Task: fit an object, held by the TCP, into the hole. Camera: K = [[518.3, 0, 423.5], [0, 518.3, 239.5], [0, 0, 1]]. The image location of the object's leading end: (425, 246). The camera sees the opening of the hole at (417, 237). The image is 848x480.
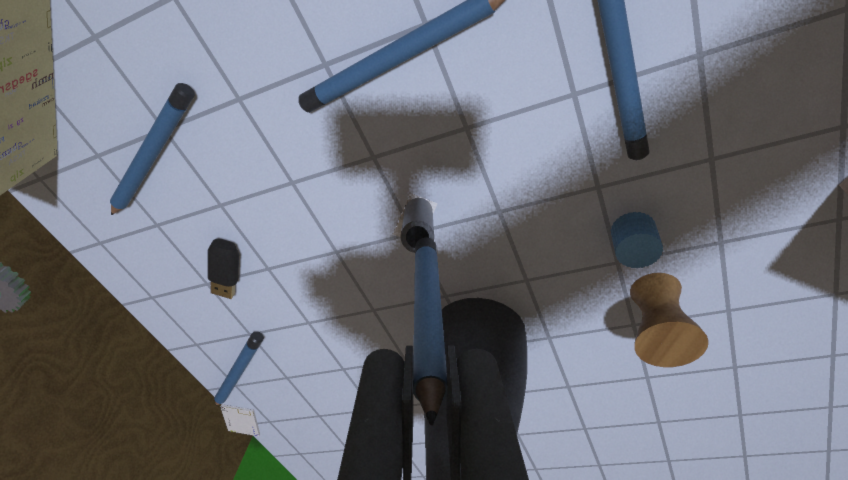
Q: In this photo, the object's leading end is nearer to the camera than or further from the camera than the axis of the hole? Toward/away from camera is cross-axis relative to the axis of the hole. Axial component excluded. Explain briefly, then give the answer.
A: Leading end at (425, 246), hole at (417, 237)
Gap along the axis ≈ 0.5 mm
Pushed straight in, it lands at (425, 246)
Its miss has a component of 8.6 px further from the camera
Scale that way ≈ 2.56 px/mm
Offset = 8.6 / 2.56 = 3.4 mm
So: further
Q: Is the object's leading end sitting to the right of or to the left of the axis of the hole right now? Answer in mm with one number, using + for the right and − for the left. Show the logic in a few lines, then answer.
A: Leading end at (425, 246), hole at (417, 237)
Gap along the axis ≈ 0.5 mm
Pushed straight in, it lands at (425, 246)
Its miss has a component of 8.5 px to the right
Scale that way ≈ 2.67 px/mm
Offset = 8.5 / 2.67 = 3.2 mm
So: +3.2
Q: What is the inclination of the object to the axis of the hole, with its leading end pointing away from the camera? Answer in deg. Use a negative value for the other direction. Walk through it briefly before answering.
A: If it were straight, the object would be seen about 17° from end-on
It's seen about 23° from end-on
Its back end leans 23 - 17 = 6° further from the camera, so its leading end points nearer to the camera
So: -6
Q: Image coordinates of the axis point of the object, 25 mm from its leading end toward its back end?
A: (426, 276)
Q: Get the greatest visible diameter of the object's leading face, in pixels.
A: 16
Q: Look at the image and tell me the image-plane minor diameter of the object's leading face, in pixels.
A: 15
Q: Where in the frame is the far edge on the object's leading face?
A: (425, 253)
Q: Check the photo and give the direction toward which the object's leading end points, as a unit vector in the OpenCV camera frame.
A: [-0.01, -0.38, 0.93]
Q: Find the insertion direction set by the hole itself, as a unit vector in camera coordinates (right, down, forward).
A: [0.00, -0.28, 0.96]
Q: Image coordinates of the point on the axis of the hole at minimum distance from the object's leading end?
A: (417, 237)
